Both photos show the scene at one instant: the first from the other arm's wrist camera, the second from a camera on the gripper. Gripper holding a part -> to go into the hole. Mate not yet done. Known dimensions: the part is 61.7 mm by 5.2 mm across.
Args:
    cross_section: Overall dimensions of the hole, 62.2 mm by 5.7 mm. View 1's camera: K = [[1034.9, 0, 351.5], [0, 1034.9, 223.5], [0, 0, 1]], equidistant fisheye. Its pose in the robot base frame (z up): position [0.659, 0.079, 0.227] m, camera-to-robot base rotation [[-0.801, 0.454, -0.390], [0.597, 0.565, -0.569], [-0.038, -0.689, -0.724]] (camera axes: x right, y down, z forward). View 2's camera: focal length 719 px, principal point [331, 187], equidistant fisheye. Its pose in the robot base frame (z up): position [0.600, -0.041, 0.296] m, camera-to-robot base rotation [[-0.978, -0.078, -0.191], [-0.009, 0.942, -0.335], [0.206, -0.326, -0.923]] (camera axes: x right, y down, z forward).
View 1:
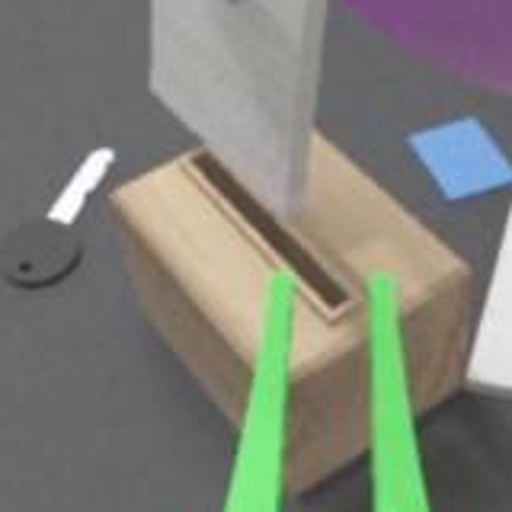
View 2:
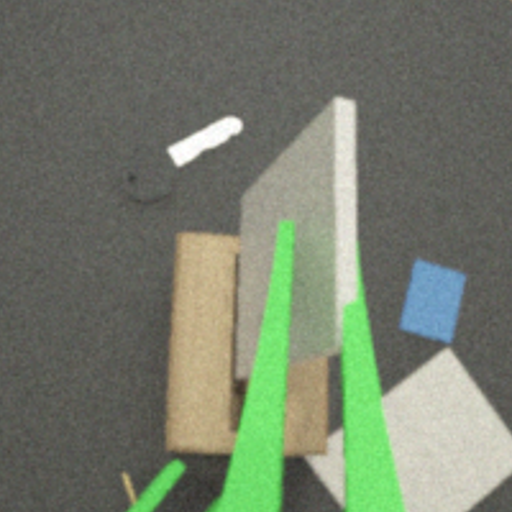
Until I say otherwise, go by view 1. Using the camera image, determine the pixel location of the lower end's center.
[220, 146]

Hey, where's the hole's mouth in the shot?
[264, 223]

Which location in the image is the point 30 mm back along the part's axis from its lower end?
[226, 34]

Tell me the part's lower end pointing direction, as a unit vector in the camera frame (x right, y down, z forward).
[-0.11, 0.79, 0.61]

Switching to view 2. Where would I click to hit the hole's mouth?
[240, 341]

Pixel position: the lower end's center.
[246, 285]

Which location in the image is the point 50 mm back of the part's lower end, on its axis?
[302, 246]

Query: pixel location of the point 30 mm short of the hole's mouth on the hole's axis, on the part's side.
[248, 329]

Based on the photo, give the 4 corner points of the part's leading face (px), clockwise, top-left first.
[242, 196], [256, 198], [251, 379], [235, 378]

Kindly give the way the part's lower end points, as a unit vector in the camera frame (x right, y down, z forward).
[-0.41, 0.33, 0.85]

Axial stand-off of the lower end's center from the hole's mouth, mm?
12.3 mm

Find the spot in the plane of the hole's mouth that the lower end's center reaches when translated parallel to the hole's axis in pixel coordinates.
[242, 292]

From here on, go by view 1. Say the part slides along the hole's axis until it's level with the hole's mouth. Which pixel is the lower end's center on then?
[227, 183]

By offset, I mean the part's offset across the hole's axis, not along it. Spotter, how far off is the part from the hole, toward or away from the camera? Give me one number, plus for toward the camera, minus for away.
-15.5 mm

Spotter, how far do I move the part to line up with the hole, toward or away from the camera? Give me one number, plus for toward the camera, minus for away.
+15.5 mm

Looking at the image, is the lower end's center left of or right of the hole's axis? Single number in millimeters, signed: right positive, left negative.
-7.3

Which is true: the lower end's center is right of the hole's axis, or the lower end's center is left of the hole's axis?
Left

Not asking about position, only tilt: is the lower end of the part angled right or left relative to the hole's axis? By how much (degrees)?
Left, 10°

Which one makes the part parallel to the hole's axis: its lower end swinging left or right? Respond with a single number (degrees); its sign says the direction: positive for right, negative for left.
10

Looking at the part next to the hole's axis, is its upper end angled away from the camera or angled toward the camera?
Away
